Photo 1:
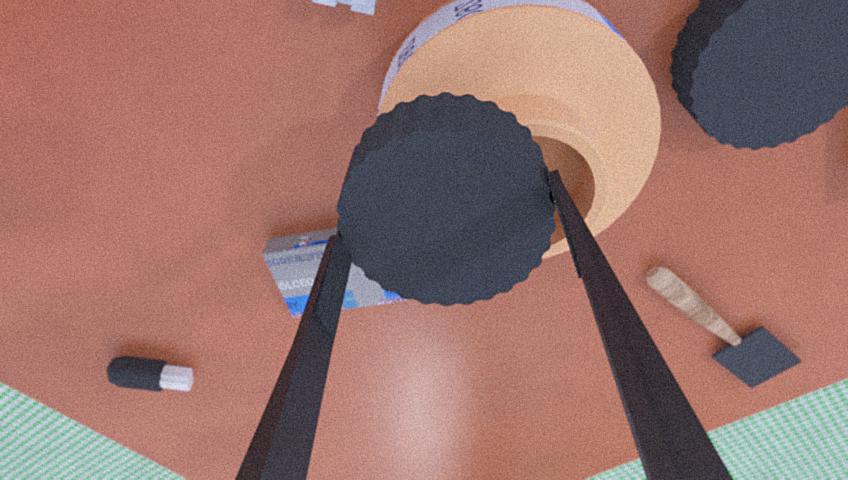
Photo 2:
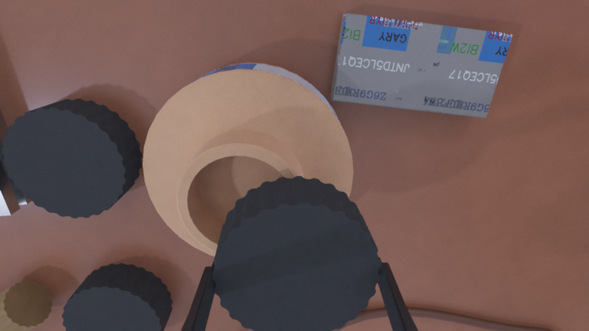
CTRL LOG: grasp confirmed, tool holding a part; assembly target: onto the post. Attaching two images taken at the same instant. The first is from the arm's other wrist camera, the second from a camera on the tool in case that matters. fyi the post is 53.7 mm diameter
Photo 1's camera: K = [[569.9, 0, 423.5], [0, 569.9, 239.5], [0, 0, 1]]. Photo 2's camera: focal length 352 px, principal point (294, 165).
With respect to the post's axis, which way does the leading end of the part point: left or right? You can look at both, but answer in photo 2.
left

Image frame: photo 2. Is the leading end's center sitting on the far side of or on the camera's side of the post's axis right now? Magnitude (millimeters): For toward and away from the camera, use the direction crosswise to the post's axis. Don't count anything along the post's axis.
far side, 12.1 mm

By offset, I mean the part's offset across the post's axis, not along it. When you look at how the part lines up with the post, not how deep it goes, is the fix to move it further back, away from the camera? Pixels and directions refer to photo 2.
No

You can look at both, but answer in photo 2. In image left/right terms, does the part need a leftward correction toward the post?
Yes

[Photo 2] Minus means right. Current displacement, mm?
-23.6 mm
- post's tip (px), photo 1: (525, 197)
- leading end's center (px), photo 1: (446, 185)
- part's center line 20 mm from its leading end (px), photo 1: (445, 223)
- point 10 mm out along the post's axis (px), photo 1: (529, 215)
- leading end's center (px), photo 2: (294, 242)
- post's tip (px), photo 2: (240, 205)
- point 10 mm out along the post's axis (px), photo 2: (237, 218)
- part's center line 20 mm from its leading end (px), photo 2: (297, 274)
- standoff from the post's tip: 4.5 mm
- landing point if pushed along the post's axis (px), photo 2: (294, 236)
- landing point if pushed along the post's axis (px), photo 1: (446, 177)
